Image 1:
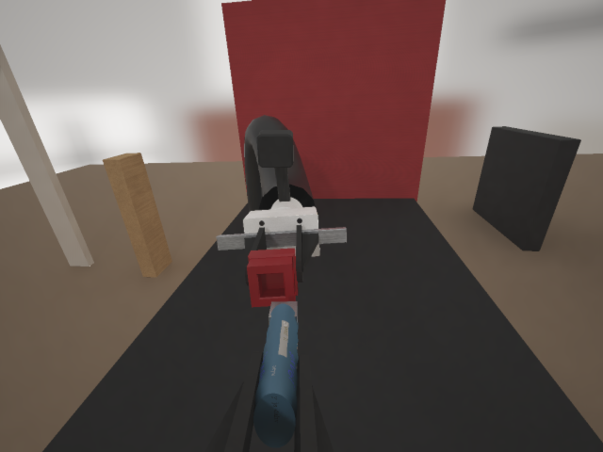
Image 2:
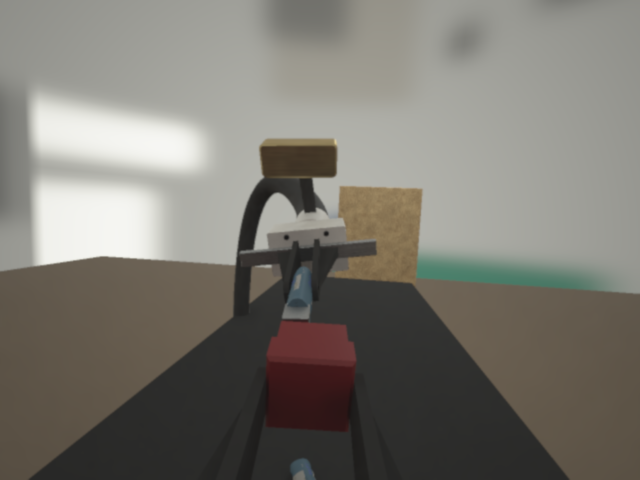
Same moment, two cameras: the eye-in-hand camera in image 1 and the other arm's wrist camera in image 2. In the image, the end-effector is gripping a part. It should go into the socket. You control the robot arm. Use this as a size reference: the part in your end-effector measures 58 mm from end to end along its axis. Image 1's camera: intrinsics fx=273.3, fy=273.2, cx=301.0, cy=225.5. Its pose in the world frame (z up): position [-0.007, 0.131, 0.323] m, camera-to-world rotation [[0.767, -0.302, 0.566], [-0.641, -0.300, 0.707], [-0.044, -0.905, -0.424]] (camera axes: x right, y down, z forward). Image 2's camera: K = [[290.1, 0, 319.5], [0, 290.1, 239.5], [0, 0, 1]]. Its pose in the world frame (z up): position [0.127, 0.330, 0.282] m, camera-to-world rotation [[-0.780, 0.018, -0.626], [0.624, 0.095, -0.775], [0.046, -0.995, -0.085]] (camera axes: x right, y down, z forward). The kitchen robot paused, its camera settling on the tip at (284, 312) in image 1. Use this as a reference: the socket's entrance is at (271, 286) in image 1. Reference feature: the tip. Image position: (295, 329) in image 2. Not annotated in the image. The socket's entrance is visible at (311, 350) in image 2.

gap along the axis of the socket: 20.8 mm
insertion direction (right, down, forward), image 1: [-0.01, -0.25, 0.97]
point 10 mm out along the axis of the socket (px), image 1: (269, 294)
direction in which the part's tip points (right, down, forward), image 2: [-0.01, 0.27, -0.96]
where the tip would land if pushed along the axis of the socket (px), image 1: (286, 292)
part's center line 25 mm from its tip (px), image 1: (281, 346)

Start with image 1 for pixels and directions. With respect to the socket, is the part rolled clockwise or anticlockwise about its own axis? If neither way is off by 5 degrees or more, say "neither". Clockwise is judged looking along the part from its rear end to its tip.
neither

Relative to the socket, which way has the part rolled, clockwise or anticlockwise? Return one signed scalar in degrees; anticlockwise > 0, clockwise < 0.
-2.5

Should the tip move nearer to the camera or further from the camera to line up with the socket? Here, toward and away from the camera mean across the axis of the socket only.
nearer

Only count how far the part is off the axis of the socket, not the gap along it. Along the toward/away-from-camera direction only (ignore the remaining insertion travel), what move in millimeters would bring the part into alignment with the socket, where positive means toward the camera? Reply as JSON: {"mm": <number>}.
{"mm": 2.3}
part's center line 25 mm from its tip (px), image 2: (299, 304)

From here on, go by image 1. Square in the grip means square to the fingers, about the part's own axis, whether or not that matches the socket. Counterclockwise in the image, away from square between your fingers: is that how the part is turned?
Yes

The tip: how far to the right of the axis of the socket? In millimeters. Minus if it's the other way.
+9.2

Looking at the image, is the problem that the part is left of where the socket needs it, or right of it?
It's right of it.
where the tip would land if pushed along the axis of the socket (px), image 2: (290, 358)
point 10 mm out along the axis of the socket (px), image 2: (312, 336)
